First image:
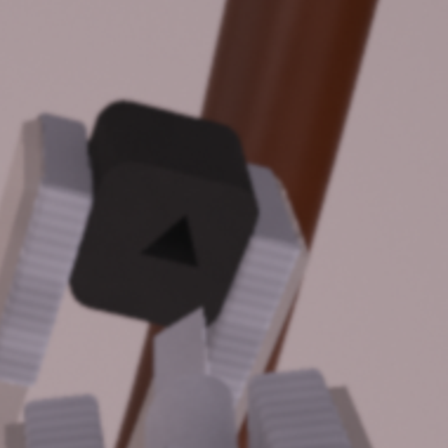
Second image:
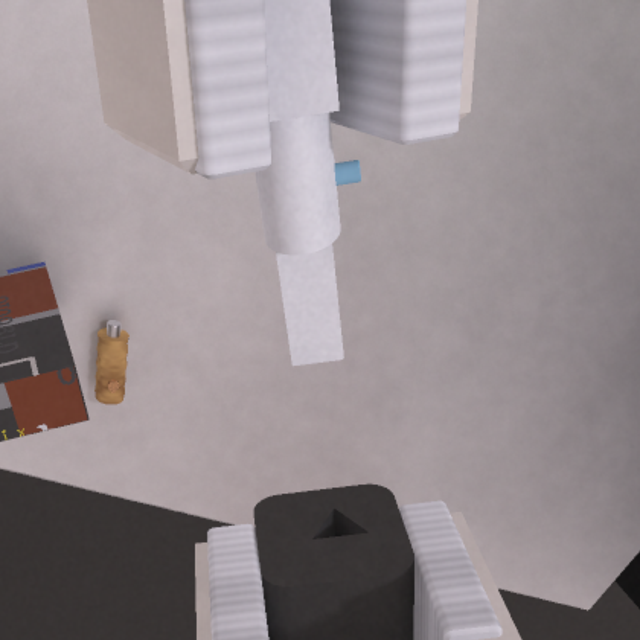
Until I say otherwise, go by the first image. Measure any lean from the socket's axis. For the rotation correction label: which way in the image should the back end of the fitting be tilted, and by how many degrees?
Right, 5°
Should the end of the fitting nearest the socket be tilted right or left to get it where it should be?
left
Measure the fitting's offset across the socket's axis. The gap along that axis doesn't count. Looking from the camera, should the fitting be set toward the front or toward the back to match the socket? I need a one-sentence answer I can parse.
It should be set toward the back.
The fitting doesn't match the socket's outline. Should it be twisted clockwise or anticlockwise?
anticlockwise
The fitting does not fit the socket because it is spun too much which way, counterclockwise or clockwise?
clockwise
